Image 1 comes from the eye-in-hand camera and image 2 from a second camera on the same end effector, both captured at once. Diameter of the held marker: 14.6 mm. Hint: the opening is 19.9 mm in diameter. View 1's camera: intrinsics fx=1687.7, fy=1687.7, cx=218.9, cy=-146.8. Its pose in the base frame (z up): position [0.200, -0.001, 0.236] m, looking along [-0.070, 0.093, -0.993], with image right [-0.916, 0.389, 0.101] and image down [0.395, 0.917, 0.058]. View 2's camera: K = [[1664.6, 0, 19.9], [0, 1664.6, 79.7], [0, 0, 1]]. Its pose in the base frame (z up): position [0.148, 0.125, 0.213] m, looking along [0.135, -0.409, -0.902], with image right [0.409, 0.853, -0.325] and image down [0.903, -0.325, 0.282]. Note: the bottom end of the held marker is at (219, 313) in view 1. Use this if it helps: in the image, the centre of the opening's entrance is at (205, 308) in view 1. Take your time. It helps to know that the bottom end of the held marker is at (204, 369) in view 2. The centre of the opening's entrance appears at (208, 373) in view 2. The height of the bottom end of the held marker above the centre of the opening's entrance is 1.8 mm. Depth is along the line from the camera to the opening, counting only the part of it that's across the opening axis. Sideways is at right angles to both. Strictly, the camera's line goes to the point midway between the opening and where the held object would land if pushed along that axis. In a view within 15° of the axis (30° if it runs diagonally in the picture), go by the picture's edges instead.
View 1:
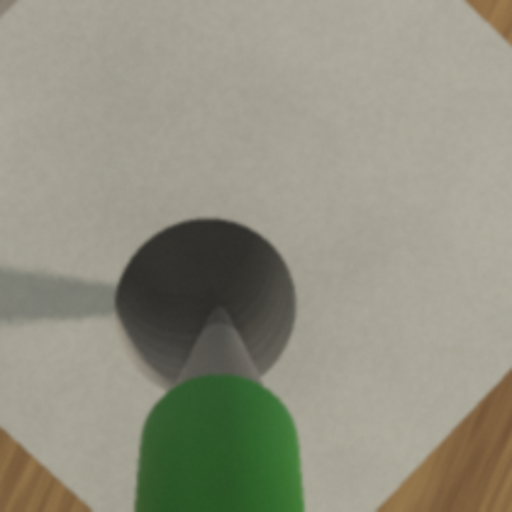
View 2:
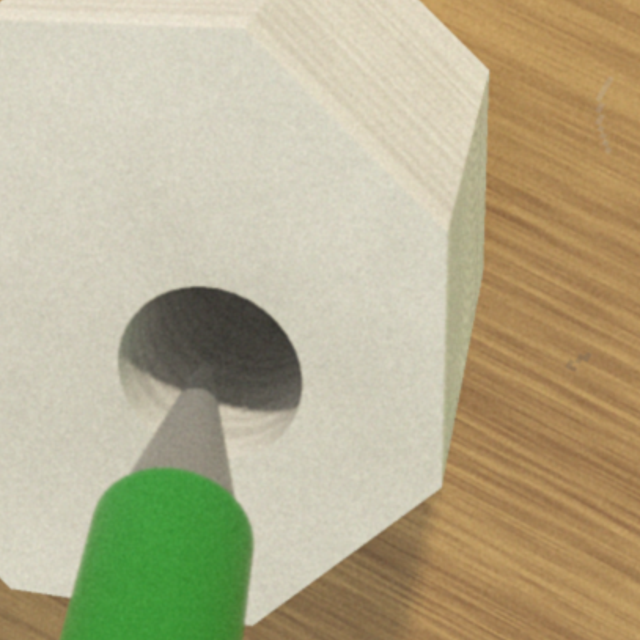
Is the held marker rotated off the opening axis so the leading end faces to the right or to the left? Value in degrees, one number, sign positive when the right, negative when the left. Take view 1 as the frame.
7
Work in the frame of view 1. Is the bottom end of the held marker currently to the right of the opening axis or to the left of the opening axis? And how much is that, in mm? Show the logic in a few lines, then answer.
Leading end at (219, 313), opening at (205, 308)
Gap along the axis ≈ 1.8 mm
Pushed straight in, it lands at (217, 307)
Its miss has a component of 11.7 px to the right
Scale that way ≈ 9.27 px/mm
Offset = 11.7 / 9.27 = 1.3 mm
So: right, 1.3 mm
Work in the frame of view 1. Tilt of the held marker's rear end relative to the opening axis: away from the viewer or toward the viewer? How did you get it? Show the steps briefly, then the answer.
Leading end at (219, 313)
30 mm back along its center line: (219, 462)
If it were straight, that would be at (253, 423)
The difference has a component of 28.2 px away from the viewer
At about 10.8 px/mm, that's 28.2 / 10.8 = 2.6 mm
Its rear end leans asin(2.6 / 30) = 5° that way, so its leading end points toward the viewer
So: away
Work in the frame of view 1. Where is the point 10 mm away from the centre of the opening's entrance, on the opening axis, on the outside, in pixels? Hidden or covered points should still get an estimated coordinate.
(214, 340)
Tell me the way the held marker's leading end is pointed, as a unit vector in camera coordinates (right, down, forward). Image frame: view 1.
[0.00, -0.18, 0.98]
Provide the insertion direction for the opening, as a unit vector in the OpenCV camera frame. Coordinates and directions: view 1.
[-0.10, -0.06, 0.99]
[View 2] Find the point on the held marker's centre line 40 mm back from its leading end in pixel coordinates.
(153, 631)
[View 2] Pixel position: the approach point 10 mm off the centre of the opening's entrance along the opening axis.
(186, 417)
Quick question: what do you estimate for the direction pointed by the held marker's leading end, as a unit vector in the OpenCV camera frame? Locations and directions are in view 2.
[0.20, -0.38, 0.90]
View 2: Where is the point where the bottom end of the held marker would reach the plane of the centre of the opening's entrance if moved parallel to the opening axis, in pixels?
(208, 362)
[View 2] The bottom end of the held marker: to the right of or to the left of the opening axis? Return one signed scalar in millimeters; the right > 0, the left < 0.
-0.5
